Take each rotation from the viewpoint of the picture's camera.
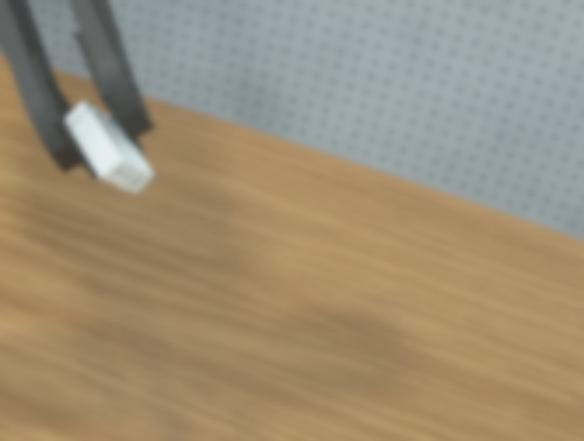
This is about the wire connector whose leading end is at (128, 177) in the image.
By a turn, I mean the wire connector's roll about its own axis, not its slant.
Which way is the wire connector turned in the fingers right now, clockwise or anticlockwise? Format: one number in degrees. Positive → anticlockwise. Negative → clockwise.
+17
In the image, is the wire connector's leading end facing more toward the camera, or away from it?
toward
